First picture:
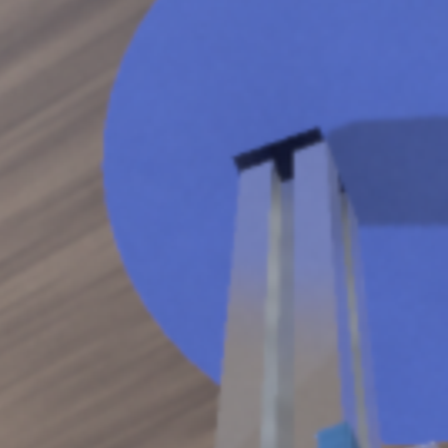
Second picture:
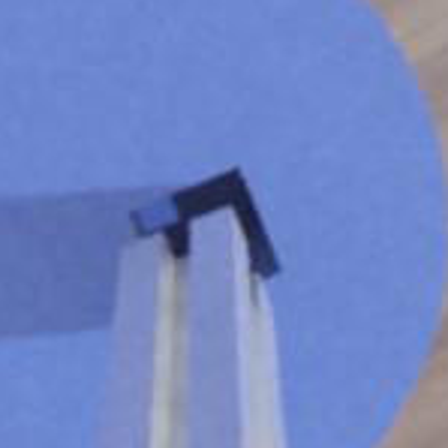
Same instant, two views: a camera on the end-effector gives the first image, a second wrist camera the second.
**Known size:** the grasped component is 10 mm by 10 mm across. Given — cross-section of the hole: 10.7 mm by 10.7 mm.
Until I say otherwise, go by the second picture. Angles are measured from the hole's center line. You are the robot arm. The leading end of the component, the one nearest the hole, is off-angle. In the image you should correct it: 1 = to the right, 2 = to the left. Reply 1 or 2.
2

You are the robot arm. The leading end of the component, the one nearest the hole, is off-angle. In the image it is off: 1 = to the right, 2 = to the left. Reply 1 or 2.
1

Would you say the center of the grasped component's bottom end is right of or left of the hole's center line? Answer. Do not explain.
Left

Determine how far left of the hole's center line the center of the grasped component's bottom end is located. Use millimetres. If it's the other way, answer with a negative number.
1.7

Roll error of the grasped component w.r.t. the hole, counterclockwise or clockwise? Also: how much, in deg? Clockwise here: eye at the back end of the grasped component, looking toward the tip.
Clockwise, 1°

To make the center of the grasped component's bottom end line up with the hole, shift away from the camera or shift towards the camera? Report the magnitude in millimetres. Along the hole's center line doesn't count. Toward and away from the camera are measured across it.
Towards, 0.5 mm

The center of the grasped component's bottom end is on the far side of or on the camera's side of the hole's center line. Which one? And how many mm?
Far side, 0.5 mm

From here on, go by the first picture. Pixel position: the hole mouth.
(292, 183)

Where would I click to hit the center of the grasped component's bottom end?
(299, 196)

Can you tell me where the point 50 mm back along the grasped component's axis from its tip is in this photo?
(301, 386)

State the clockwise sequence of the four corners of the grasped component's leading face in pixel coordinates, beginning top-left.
(240, 172), (325, 140), (357, 221), (273, 251)

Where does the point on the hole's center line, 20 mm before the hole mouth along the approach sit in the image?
(274, 245)

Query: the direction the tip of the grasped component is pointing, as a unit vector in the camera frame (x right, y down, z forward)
[0.02, -0.35, 0.94]

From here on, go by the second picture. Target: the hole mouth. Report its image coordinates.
(206, 242)

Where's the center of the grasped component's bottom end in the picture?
(197, 278)

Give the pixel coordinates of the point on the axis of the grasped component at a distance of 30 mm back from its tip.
(197, 404)

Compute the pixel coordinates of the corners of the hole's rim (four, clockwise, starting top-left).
(128, 211), (240, 165), (283, 272), (173, 317)

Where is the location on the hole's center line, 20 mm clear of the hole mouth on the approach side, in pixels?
(229, 311)

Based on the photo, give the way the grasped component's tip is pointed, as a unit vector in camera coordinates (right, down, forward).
[0.02, -0.35, 0.94]

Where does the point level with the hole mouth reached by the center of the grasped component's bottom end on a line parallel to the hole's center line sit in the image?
(189, 253)

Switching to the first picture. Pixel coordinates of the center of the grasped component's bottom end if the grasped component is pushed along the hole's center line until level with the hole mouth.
(305, 175)

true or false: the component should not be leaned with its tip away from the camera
true

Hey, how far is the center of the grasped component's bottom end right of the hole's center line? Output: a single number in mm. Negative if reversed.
1.2

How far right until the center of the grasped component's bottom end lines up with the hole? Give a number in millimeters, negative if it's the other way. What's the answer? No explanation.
-1.2
